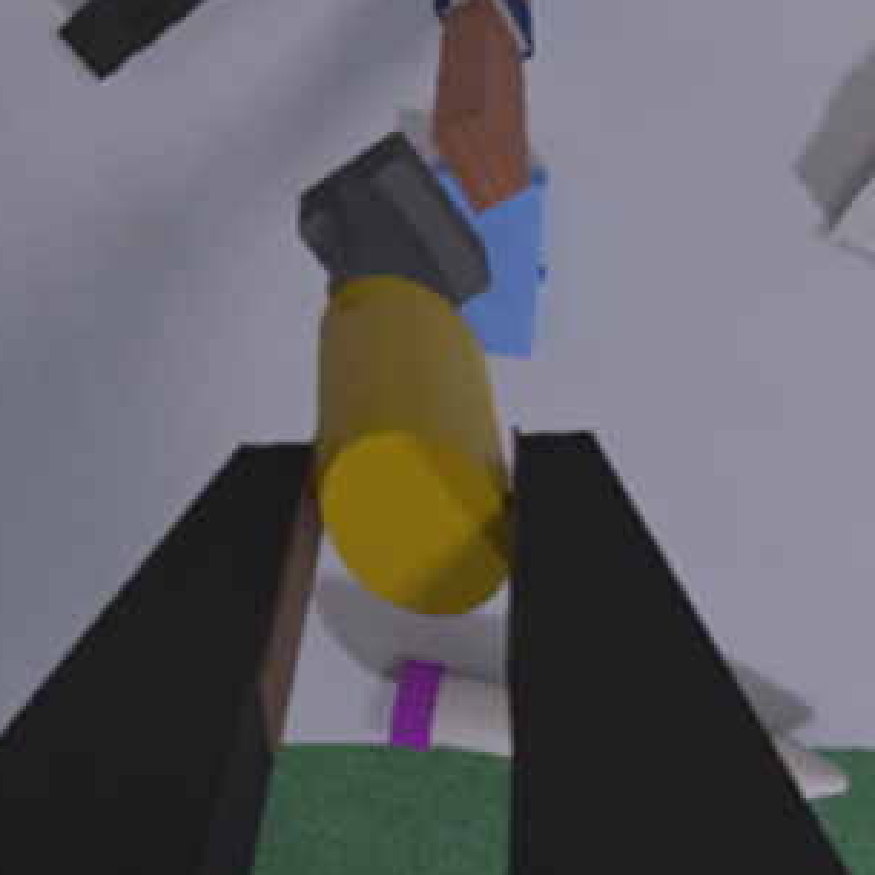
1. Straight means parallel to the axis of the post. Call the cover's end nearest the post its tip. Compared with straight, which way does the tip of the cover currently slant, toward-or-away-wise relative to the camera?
Away from the camera
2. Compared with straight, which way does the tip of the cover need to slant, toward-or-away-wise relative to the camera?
Toward the camera
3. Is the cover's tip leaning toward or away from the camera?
It's leaning away from the camera.
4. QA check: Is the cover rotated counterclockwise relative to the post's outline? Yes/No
Yes
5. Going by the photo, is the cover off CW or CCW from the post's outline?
It's off 5° CCW.
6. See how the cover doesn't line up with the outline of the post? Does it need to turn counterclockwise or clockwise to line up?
clockwise
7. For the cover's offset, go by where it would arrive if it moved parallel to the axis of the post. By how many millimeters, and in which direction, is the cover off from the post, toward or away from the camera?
5.6 mm away from the camera
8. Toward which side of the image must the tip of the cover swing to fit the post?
Right
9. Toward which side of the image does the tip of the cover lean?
Left
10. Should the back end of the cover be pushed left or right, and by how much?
Left, 4°
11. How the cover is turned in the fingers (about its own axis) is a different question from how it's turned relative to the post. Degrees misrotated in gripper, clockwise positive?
-31°
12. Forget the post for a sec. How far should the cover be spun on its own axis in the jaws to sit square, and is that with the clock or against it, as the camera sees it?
31 degrees with the clock
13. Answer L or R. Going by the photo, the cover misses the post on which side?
L
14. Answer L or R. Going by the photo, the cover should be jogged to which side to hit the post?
R
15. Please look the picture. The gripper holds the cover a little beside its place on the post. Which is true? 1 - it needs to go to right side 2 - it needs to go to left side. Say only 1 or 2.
1
